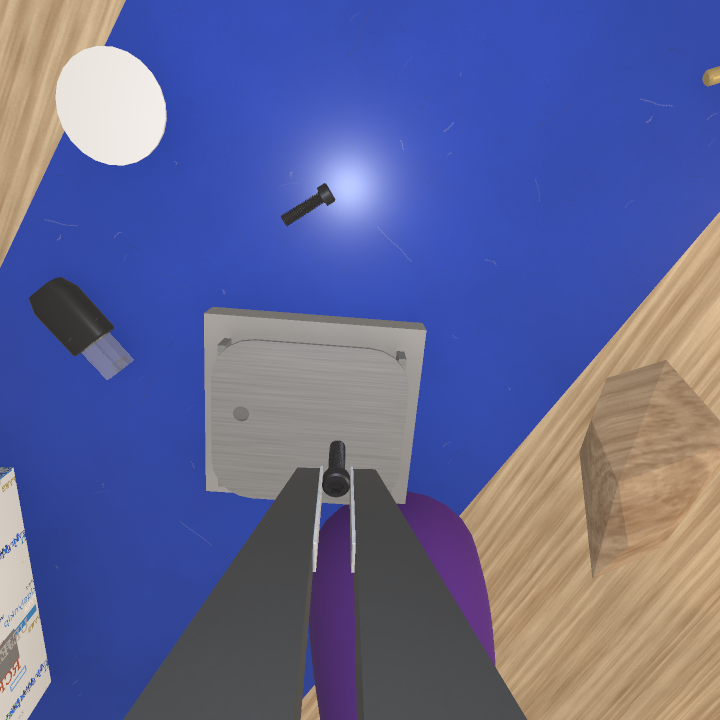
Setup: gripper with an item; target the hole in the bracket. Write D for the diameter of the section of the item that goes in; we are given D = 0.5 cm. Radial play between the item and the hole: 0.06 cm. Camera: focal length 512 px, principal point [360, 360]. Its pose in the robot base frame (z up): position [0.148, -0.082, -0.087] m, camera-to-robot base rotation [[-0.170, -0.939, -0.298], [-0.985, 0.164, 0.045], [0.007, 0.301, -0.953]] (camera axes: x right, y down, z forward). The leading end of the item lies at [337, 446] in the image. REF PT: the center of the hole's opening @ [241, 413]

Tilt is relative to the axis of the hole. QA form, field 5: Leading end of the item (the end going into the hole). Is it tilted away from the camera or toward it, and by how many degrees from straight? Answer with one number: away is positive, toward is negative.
-3°
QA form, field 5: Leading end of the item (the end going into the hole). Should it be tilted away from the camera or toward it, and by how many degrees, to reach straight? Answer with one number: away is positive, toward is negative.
3°
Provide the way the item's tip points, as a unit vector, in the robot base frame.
[0.06, 0.01, -1.00]
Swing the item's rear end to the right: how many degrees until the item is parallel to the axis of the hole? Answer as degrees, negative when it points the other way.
-2
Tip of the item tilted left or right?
Left
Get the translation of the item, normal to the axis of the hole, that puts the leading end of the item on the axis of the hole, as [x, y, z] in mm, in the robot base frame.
[0.5, 39.6, 0.0]
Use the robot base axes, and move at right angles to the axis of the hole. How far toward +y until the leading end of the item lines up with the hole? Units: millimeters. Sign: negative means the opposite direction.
39.6
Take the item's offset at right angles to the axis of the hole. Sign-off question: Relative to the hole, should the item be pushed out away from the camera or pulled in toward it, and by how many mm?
Out away from the camera, 18.2 mm
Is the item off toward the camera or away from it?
toward
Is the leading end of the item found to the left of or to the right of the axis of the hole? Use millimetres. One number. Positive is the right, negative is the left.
35.2
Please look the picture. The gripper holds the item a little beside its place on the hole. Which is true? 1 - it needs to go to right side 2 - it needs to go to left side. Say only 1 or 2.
2
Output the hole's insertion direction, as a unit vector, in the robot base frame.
[0.00, 0.00, -1.00]
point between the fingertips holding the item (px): [336, 478]
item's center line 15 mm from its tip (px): [336, 473]
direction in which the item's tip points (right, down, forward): [-0.02, -0.35, 0.94]
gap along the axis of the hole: 40.0 mm
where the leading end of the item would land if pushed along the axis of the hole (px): [341, 398]
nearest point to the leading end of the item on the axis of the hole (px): [213, 464]
